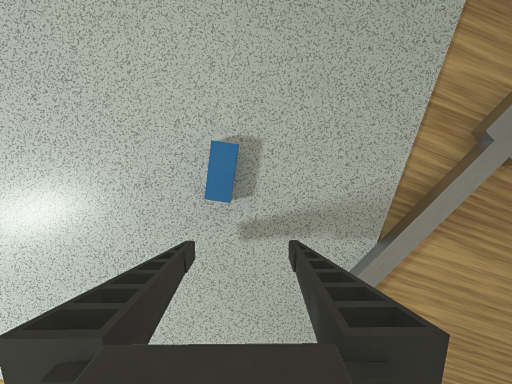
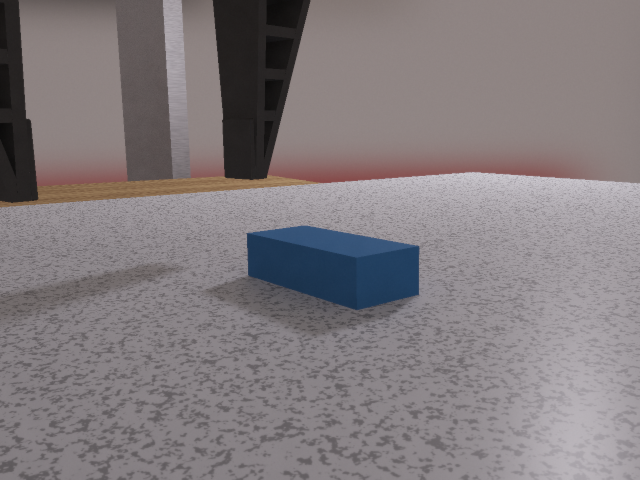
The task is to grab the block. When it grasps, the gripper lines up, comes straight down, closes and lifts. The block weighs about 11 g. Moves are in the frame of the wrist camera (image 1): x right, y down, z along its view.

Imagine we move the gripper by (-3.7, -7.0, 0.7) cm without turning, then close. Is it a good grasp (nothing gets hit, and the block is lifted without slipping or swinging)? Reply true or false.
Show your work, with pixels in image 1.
Open fingertips: (152, 161) and (241, 161)
Their height above the table: 0.6 cm
Way in: clear.
The fingers overlap it by 0.7 cm from their tips.
Width at the pads: 2.4 cm
Once gripped, the pads press on it head-on.
Weight: about 11 g
Center of mass: (222, 171), 0.9 cm horizontally from the middle of where it's gripped
The pads can hold that.
Answer: true

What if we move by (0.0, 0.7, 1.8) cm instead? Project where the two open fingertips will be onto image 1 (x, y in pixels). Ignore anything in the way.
(201, 251) and (285, 250)

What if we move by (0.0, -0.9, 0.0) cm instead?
(195, 238) and (288, 238)

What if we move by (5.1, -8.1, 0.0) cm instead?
(260, 146) and (353, 145)
